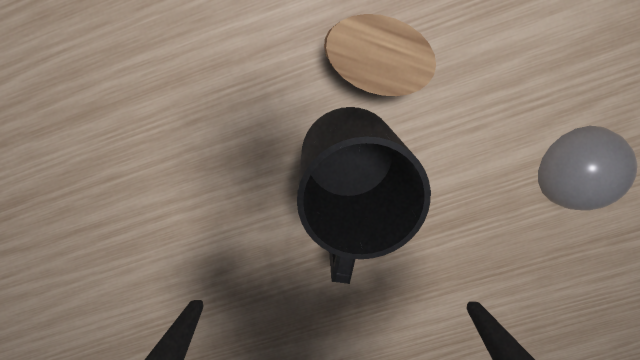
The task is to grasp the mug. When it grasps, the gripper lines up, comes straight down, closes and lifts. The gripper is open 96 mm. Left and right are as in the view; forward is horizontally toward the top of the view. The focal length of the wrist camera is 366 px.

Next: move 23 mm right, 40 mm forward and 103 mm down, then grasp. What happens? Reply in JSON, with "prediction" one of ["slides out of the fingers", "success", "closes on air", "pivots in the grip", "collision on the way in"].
{"prediction": "slides out of the fingers"}

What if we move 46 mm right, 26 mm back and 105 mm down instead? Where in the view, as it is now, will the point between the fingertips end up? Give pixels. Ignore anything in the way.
(395, 228)

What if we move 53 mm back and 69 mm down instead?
(327, 299)

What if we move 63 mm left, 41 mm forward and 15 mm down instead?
(161, 185)

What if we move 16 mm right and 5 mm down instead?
(376, 294)

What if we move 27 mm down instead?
(332, 263)

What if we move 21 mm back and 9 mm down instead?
(334, 333)

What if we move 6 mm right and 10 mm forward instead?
(354, 281)
